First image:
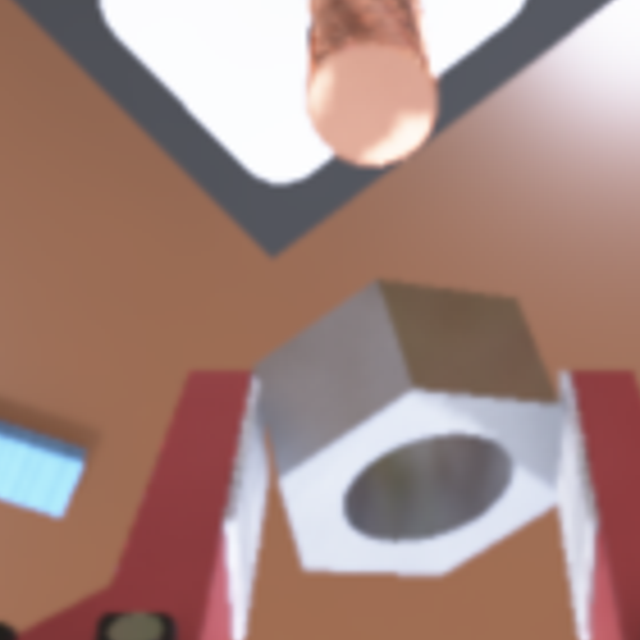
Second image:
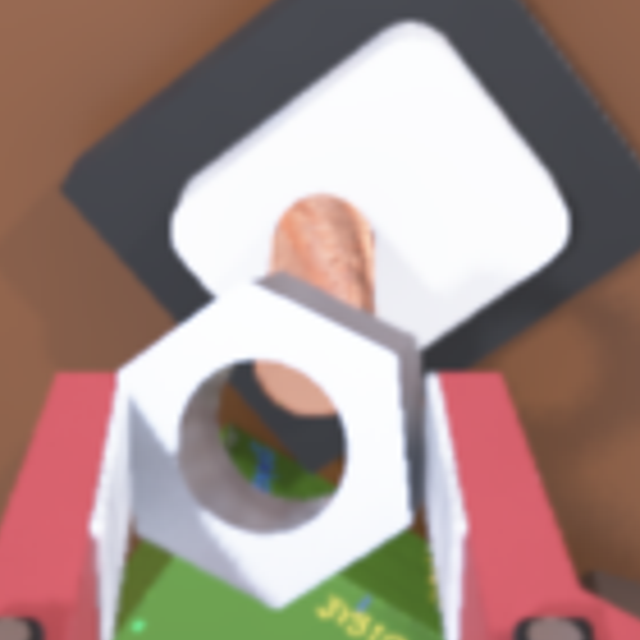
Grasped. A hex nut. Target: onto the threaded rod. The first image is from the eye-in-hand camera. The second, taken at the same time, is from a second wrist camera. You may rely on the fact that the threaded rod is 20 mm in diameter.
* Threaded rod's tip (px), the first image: (371, 105)
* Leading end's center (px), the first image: (393, 378)
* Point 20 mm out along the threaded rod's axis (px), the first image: (375, 165)
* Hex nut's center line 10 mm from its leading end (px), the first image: (413, 442)
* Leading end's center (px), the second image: (296, 419)
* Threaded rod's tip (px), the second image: (315, 362)
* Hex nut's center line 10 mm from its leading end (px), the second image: (276, 434)
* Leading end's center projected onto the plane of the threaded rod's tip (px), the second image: (308, 272)
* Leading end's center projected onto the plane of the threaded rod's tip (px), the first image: (381, 199)

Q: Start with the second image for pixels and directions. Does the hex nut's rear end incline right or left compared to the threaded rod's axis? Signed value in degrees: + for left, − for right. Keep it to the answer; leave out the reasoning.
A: 13

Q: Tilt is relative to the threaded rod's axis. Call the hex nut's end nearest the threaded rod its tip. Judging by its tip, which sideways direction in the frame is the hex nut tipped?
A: Right

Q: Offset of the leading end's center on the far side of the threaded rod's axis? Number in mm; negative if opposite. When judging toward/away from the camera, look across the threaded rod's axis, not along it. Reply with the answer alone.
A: -15.1

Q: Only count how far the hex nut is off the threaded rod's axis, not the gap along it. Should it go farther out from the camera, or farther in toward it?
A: Farther out from the camera, 15.1 mm.

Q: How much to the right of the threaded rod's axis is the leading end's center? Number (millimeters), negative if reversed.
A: -2.1

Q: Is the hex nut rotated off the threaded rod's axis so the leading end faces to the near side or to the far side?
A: Far side

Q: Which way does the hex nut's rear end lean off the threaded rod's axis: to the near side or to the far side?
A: Near side

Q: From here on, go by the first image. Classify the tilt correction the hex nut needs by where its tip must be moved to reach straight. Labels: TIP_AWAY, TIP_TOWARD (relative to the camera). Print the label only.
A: TIP_AWAY

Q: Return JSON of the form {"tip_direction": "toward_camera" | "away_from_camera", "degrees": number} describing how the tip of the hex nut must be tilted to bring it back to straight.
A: {"tip_direction": "away_from_camera", "degrees": 17}

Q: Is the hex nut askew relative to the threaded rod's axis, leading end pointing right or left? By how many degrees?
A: 11° left

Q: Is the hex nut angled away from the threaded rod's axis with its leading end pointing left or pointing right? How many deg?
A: 11° left
